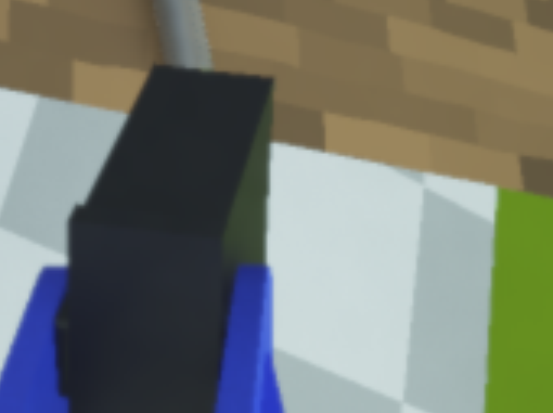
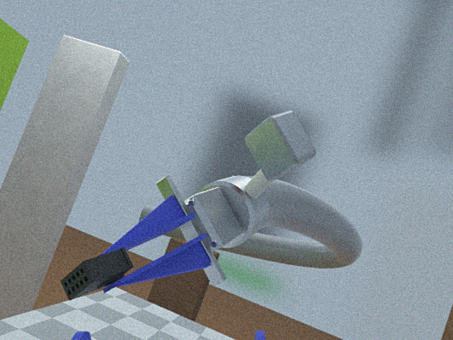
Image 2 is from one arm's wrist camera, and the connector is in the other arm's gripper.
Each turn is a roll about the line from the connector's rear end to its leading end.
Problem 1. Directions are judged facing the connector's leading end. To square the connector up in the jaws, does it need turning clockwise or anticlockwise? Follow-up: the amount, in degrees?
Clockwise, 4°

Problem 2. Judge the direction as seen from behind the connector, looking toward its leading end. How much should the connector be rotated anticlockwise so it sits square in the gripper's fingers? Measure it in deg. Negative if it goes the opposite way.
+4

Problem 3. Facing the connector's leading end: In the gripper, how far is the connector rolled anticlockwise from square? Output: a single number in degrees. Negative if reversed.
+4

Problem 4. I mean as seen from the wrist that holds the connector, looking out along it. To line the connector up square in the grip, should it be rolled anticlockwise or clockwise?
Anticlockwise

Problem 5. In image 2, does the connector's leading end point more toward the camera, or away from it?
Toward
